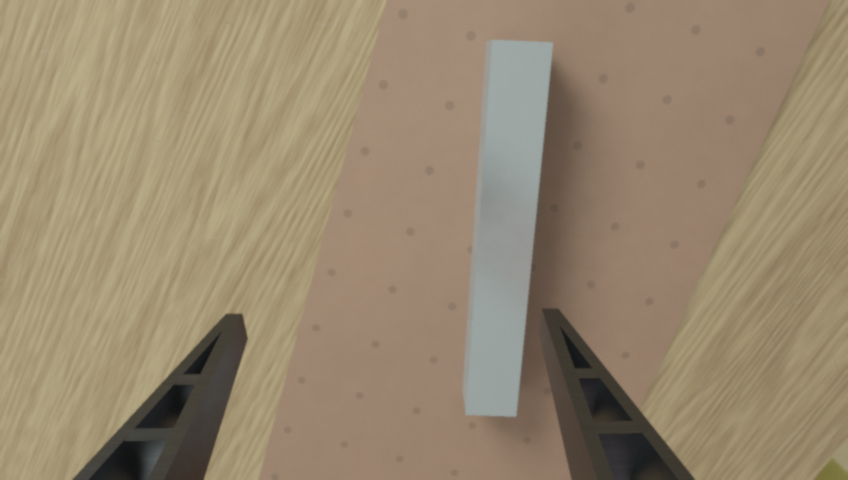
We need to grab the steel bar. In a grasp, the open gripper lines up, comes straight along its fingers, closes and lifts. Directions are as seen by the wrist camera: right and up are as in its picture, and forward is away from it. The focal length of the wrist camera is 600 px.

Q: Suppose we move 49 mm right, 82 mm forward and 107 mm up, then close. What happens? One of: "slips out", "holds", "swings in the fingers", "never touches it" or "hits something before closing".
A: never touches it

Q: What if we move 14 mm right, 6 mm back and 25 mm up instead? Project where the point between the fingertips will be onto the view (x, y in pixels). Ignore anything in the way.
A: [439, 238]

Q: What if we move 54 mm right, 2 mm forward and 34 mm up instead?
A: [574, 207]

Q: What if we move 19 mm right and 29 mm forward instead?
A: [452, 312]

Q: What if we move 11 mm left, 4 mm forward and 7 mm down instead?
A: [355, 345]

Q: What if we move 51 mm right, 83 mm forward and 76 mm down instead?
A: [519, 473]

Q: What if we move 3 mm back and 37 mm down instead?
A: [392, 453]

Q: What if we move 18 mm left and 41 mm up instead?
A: [330, 186]

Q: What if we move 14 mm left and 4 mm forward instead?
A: [345, 323]
